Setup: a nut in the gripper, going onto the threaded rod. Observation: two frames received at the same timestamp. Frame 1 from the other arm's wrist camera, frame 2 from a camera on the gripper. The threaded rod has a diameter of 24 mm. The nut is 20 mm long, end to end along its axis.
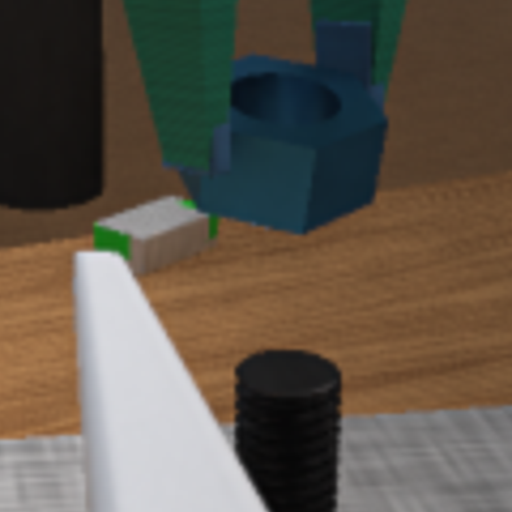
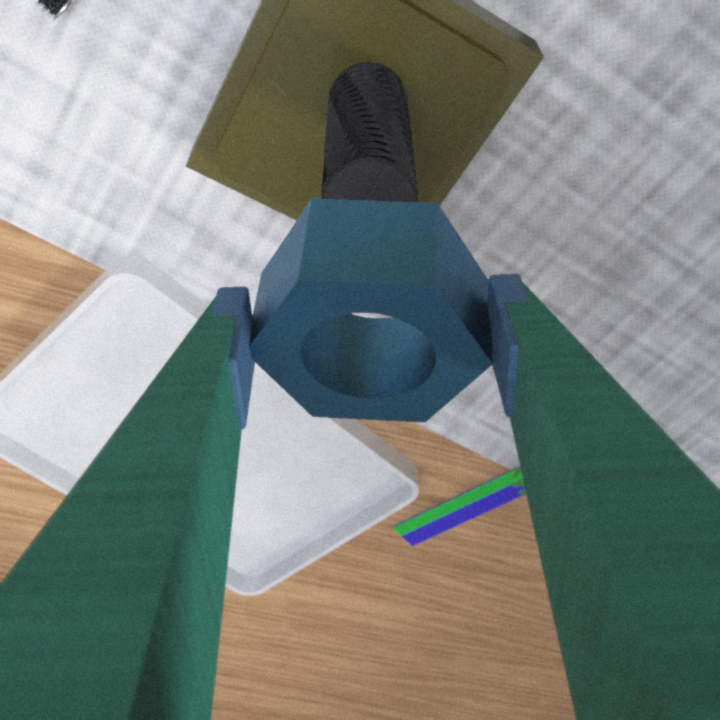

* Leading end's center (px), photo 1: [270, 182]
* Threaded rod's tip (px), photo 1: [288, 369]
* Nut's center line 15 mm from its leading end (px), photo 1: [279, 121]
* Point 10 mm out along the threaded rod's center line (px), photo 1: [289, 328]
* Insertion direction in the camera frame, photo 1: [0.04, 0.95, 0.32]
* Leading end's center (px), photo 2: [374, 276]
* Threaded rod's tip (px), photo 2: [369, 203]
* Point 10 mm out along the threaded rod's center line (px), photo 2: [369, 225]
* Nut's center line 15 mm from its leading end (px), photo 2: [369, 335]
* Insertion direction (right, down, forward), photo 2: [0.00, -0.63, 0.77]
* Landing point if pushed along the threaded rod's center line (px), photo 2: [372, 176]
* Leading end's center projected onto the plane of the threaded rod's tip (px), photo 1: [266, 358]

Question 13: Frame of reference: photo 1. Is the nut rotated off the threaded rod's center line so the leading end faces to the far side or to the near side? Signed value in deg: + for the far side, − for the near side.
+11

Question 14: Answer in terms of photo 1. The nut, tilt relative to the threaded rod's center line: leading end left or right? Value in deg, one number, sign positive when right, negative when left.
-6

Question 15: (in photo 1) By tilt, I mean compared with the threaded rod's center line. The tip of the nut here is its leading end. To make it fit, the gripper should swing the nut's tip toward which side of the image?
Right

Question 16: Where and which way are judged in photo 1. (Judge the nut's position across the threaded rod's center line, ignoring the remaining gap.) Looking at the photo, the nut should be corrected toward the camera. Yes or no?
Yes

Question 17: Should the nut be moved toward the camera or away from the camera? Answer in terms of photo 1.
toward the camera
